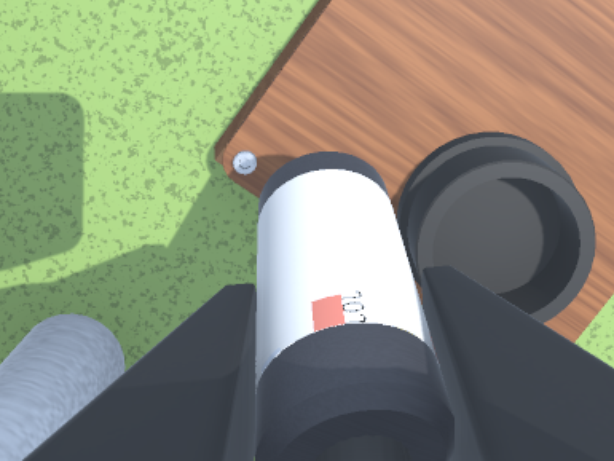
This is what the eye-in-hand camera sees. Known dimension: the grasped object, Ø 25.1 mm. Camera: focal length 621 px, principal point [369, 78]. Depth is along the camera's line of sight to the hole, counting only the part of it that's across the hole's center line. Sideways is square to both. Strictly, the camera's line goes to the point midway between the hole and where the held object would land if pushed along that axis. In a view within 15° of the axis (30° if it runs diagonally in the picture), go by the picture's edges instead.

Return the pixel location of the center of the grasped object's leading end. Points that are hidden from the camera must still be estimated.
[323, 200]
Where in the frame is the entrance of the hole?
[507, 250]
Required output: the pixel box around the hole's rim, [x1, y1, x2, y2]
[432, 177, 580, 319]
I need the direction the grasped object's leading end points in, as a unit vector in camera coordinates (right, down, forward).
[-0.15, -0.43, 0.89]
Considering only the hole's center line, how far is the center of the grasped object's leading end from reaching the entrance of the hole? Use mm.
4.9 mm
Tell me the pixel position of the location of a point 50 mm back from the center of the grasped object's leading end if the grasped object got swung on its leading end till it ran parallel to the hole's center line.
[325, 350]
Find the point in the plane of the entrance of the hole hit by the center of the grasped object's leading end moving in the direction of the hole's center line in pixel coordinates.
[323, 192]
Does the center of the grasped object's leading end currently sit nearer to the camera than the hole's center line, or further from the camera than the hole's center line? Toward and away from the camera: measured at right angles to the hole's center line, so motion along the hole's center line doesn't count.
Nearer
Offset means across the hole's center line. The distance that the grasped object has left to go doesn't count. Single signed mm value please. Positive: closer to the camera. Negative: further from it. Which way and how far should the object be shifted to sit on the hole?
-27.1
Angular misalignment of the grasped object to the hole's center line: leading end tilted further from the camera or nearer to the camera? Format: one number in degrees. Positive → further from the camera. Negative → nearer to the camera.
-17
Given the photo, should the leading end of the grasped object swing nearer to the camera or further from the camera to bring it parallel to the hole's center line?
Further
